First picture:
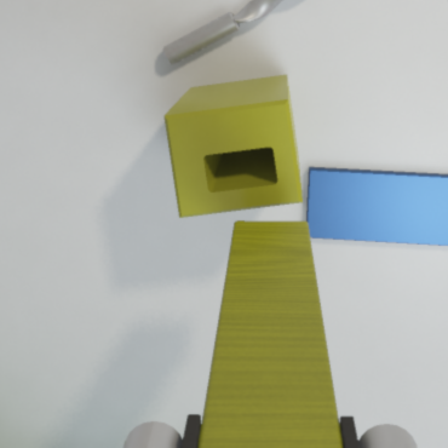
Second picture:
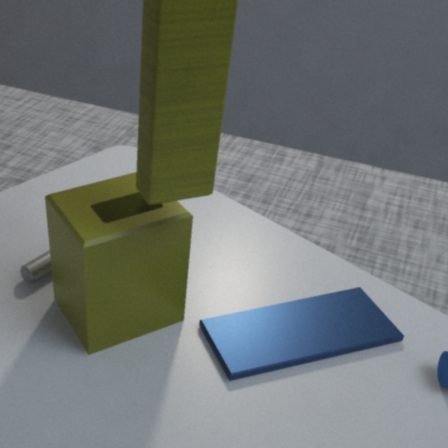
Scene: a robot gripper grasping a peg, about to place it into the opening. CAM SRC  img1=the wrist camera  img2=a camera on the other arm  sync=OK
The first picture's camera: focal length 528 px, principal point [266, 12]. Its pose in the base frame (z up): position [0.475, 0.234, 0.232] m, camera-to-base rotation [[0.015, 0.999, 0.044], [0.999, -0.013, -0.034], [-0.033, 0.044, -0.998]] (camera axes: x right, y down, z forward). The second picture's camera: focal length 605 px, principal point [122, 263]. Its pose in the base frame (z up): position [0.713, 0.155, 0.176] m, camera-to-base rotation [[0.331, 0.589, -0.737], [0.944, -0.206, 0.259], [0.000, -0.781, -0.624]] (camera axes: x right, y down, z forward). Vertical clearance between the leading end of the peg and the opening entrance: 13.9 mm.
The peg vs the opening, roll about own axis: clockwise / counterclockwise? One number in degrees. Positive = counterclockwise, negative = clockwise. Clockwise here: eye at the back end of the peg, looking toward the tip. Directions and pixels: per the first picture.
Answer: -8
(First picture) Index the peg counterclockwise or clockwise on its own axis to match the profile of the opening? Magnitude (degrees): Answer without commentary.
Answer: counterclockwise, 8°
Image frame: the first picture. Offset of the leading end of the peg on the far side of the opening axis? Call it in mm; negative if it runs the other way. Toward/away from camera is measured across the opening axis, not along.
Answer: 15.6
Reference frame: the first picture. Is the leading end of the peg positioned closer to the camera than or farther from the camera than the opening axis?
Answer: farther
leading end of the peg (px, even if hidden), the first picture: [270, 238]
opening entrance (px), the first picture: [240, 169]
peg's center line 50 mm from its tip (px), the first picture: [270, 343]
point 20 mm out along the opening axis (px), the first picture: [235, 192]
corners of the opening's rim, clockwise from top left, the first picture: [203, 155], [273, 146], [278, 184], [208, 193]
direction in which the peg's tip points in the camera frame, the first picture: [0.01, -0.04, 1.00]
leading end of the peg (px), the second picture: [173, 192]
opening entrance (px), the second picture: [126, 206]
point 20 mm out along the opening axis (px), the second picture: [127, 157]
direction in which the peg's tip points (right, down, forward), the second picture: [-0.02, 0.79, 0.62]
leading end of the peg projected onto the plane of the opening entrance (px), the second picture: [171, 226]
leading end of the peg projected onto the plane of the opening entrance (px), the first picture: [271, 219]
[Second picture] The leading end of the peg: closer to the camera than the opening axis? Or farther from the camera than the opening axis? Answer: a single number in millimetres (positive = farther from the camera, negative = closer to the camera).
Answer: -12.1
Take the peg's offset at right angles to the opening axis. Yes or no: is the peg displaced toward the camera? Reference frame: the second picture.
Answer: Yes
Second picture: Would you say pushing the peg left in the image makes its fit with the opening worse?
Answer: No
